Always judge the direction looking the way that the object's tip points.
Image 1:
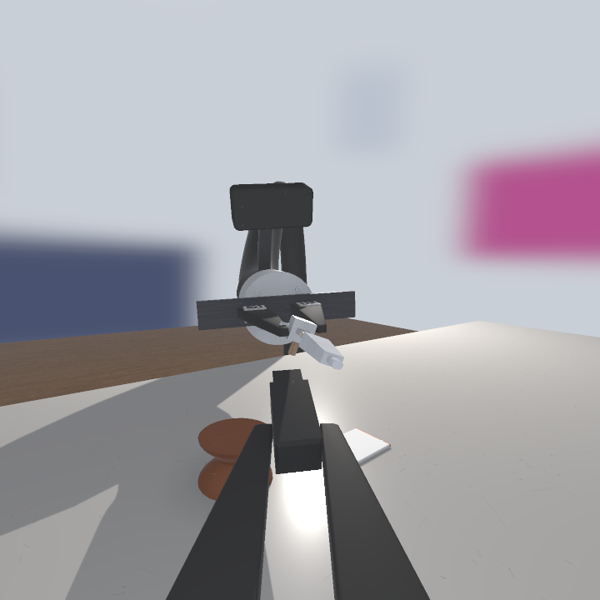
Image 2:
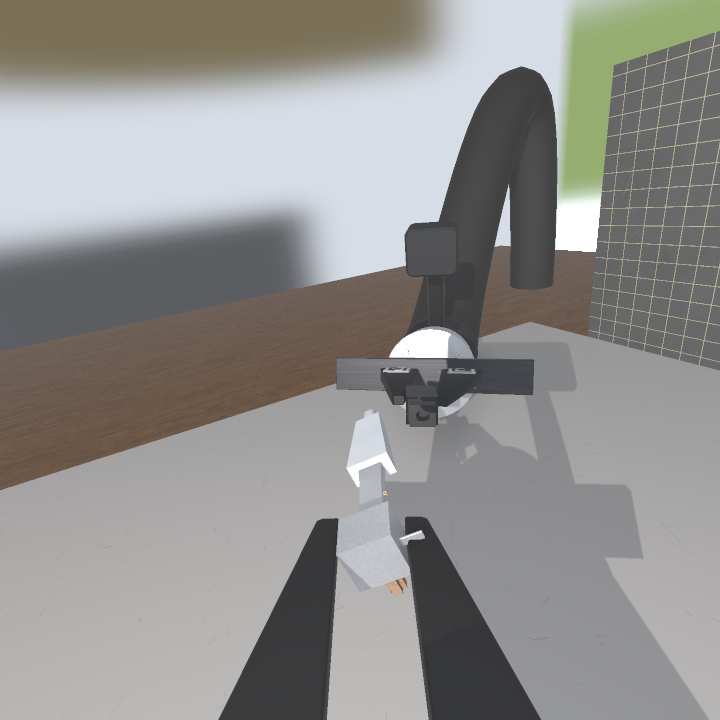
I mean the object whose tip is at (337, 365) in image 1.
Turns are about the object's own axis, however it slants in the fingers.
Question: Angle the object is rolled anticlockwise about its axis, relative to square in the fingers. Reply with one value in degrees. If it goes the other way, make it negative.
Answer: 24

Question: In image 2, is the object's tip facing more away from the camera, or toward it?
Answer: Away

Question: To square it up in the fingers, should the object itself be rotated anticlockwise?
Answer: No
